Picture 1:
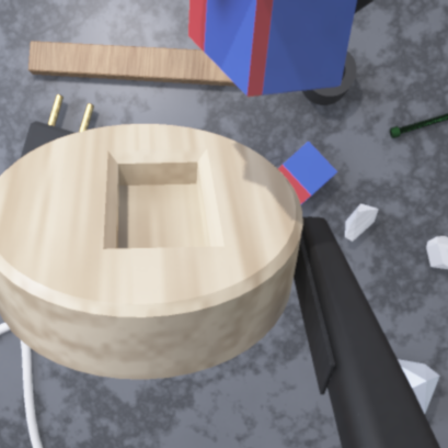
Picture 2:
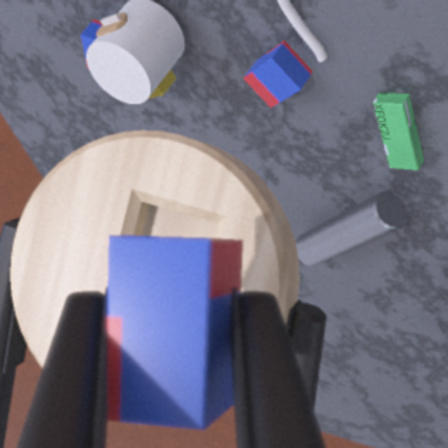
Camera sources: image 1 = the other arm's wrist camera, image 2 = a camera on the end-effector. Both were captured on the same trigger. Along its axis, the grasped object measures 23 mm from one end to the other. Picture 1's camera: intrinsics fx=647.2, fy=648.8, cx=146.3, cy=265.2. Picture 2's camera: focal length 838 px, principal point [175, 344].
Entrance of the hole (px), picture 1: [160, 193]
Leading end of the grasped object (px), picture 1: [257, 60]
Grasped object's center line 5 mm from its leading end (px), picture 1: [261, 29]
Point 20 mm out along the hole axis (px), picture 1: [160, 93]
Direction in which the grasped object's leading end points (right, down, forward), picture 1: [0.00, 0.79, 0.61]
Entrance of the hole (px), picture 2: [158, 281]
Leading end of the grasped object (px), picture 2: [196, 319]
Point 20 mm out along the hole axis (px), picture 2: [122, 289]
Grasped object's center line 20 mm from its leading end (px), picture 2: [162, 330]
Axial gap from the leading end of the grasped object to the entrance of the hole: 25.4 mm
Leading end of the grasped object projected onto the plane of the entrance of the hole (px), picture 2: [232, 304]
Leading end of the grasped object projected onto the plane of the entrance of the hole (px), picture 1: [244, 191]
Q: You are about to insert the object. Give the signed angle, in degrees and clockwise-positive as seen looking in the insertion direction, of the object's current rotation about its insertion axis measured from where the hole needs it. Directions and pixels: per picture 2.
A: -14.3°
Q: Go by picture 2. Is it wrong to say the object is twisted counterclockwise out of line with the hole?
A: No
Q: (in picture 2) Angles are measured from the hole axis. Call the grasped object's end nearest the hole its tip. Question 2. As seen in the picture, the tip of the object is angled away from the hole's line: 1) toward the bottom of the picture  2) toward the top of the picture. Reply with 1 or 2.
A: 1
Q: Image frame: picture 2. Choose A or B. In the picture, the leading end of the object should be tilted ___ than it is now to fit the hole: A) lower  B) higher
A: B
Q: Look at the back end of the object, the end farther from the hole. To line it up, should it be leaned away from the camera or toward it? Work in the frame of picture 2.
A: Away
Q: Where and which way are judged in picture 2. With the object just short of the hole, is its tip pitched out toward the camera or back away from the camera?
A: Back away from the camera
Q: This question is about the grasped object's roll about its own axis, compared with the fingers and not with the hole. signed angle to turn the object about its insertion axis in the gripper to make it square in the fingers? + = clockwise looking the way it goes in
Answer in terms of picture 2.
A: -1.8°
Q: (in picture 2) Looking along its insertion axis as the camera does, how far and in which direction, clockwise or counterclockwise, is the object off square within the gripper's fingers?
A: It's 1.8° clockwise off square in the fingers.
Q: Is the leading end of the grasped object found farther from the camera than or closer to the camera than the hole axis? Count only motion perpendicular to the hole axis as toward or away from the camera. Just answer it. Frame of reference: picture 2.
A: Closer
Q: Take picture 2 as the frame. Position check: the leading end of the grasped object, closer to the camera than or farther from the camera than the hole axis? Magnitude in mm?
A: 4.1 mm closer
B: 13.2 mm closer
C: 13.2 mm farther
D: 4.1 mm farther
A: B
